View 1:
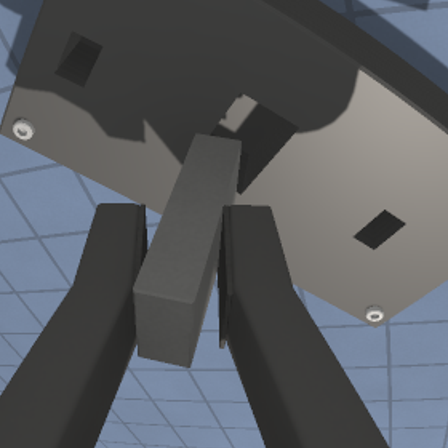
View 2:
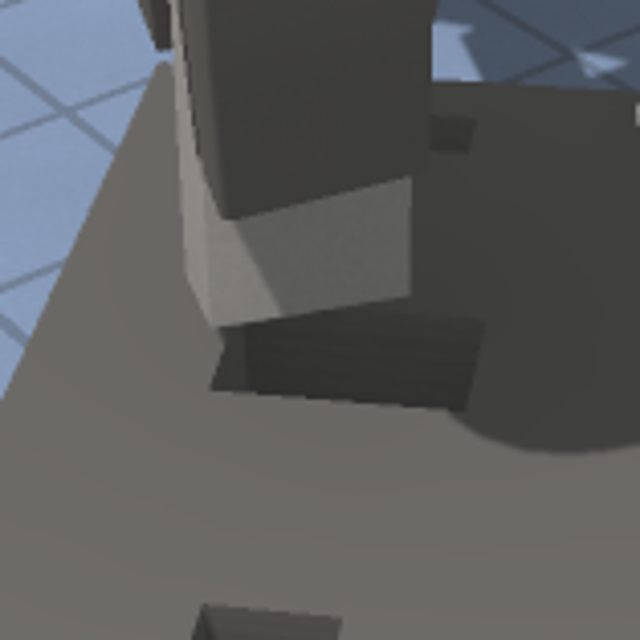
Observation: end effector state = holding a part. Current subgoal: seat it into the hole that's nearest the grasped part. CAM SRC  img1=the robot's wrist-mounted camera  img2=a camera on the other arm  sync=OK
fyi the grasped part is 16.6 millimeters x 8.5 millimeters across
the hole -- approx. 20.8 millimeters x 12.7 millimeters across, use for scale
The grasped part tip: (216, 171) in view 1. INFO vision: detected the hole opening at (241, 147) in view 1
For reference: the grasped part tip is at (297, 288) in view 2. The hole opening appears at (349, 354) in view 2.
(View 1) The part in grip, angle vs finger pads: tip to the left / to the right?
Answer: right

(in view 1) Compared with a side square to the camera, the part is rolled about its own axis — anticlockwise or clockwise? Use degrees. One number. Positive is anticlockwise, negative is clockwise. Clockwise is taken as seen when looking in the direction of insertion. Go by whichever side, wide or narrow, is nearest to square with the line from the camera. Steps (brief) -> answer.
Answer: Across its tip, its midline runs from (194, 168) to (238, 175)
Square to the camera, that would run from (195, 165) to (237, 179)
So it's rolled about 11° anticlockwise
Final answer: 11

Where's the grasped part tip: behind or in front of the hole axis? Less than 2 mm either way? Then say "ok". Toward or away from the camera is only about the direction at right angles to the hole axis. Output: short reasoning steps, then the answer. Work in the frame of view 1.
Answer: View 1: tip at (216, 171), hole at (241, 147)
View 2: tip at (297, 288), hole at (349, 354)
Let g be the gap along the axis, d the offset away from view 1's camera, and s the offset to the right in view 1
s ≈ -3.5 mm
In view 1 it looks 5.6 mm out along the axis: 0.6 g + 0.8 d + 0.02 s = 5.6
In view 2 it looks 5.5 mm out along the axis: 0.81 g - 0.09 d - 0.58 s = 5.5
Solving: g = 4.7 mm, d = 3.6 mm
Final answer: behind

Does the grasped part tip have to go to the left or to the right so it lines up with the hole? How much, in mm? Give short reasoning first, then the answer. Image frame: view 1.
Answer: Tip at (216, 171), hole at (241, 147)
Gap along the axis ≈ 4.7 mm
Pushed straight in, it lands at (220, 157)
Its miss has a component of 18.4 px to the left
Scale that way ≈ 5.18 px/mm
Offset = 18.4 / 5.18 = 3.6 mm
Final answer: right, 3.6 mm

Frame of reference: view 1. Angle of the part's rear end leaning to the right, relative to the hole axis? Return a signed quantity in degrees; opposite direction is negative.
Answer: -3

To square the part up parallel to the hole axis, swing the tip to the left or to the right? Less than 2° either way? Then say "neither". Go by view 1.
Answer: left

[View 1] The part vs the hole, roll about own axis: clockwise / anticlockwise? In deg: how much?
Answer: anticlockwise, 26°
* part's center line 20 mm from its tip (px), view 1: (192, 244)
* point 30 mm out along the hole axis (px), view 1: (216, 263)
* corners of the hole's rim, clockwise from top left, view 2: (241, 300), (487, 319), (465, 412), (208, 390)
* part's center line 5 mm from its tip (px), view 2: (295, 235)
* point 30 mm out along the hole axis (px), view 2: (338, 27)
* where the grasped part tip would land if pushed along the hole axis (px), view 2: (299, 335)

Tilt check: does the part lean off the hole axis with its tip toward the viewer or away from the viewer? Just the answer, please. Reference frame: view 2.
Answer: toward
